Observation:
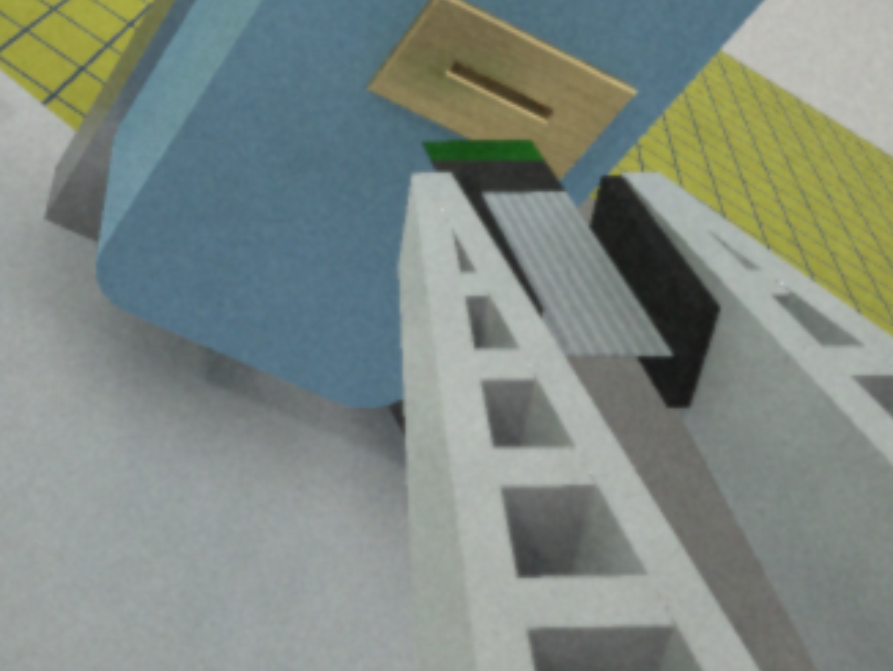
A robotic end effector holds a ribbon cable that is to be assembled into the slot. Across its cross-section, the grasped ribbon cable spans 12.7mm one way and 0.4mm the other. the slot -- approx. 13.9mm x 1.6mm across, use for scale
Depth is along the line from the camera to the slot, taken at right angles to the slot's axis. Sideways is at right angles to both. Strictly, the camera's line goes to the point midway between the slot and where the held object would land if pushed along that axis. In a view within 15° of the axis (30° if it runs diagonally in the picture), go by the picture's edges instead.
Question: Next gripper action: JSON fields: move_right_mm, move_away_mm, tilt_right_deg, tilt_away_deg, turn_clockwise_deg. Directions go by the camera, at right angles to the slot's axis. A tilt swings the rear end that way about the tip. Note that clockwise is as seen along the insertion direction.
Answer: {"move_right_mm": 4.7, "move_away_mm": -1.2, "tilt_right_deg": -5, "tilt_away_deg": -1, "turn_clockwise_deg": 26}
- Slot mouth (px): (502, 92)
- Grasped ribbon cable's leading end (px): (477, 141)
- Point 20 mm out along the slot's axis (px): (550, 197)
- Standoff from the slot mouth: 6 mm
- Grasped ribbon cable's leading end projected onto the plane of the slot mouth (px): (466, 114)
